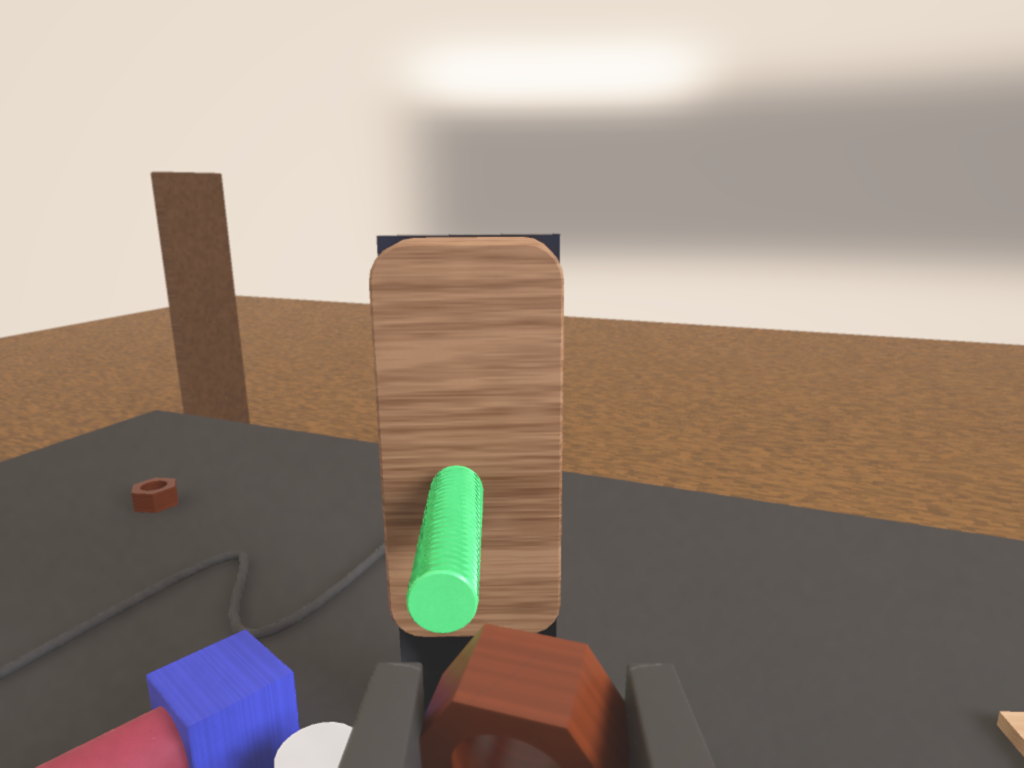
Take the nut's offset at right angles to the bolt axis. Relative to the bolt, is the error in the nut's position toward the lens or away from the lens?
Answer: Toward the lens

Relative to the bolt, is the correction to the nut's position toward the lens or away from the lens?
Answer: Away from the lens

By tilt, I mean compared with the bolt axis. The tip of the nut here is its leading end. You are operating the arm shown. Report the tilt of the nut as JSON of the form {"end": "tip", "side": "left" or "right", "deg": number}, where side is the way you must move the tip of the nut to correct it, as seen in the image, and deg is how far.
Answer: {"end": "tip", "side": "left", "deg": 17}

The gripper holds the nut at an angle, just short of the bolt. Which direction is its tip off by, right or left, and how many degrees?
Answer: Right, 17 degrees

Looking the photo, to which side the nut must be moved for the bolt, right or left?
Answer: Left

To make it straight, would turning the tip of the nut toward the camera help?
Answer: No
